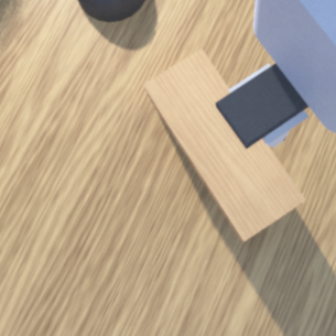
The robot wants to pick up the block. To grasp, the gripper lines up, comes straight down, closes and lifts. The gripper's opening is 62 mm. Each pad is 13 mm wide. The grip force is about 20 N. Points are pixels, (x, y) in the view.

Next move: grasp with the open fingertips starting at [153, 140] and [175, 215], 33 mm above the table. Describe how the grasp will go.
The fingers miss it, and close on air.
